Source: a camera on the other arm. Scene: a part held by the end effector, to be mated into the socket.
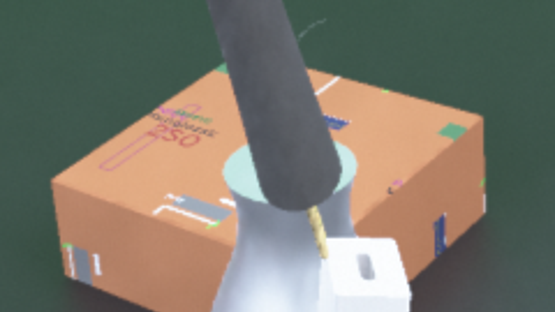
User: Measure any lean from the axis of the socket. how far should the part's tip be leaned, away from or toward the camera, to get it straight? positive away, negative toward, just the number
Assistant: -5.2°
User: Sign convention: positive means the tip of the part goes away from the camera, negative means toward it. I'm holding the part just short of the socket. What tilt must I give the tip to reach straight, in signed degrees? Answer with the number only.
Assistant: -5.2
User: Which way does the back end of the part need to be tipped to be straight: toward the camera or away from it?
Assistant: The back end needs to be tipped away from the camera.
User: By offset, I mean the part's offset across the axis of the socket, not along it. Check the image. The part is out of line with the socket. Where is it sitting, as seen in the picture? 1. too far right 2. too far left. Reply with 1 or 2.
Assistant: 2
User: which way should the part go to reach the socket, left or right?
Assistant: right
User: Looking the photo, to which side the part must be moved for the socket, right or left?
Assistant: Right
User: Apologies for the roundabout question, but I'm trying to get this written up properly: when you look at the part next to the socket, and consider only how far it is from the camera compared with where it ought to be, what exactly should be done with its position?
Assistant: Move it closer to the camera
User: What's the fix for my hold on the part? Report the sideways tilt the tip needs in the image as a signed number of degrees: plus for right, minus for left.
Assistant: -18.7°
